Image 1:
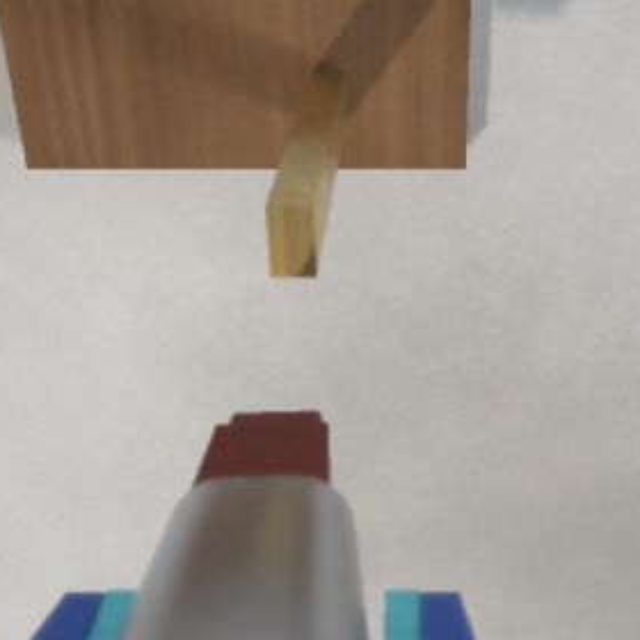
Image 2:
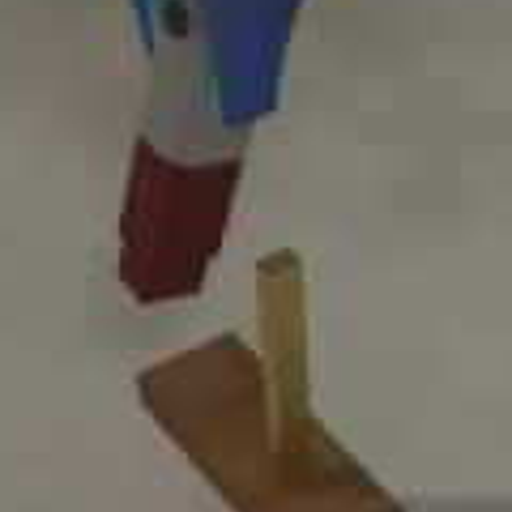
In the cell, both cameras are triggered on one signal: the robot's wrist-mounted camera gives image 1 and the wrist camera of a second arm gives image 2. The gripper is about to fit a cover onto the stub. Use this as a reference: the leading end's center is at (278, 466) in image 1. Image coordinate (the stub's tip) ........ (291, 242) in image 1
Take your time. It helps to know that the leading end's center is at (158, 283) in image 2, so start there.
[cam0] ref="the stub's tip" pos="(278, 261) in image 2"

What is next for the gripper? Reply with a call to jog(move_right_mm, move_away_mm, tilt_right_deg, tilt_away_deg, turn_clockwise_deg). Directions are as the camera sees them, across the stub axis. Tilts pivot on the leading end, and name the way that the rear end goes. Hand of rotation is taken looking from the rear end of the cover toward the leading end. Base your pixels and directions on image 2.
jog(22.1, 9.1, -17, -4, 0)

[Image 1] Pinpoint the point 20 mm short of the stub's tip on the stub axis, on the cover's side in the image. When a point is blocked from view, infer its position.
(269, 326)

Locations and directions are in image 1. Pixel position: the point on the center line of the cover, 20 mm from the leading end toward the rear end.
(270, 529)

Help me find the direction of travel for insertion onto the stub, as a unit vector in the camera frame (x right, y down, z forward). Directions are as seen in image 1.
[0.00, -0.52, 0.86]

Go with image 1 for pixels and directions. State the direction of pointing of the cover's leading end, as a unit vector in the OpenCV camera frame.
[-0.08, -0.26, 0.96]

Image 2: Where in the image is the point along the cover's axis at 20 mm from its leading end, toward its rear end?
(180, 192)

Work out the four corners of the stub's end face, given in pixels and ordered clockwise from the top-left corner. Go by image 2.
(254, 262), (288, 246), (302, 260), (268, 275)

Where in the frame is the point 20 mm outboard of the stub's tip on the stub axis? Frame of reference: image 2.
(272, 176)

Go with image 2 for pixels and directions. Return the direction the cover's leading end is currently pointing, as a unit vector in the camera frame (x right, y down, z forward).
[-0.29, 0.76, 0.58]

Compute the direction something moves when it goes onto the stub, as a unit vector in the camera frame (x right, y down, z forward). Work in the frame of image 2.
[-0.01, 0.72, 0.69]

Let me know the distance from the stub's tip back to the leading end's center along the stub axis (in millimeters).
5.1 mm

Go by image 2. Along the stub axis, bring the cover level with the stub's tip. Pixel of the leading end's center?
(161, 304)

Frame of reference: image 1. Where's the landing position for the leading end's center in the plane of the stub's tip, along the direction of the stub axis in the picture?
(283, 442)
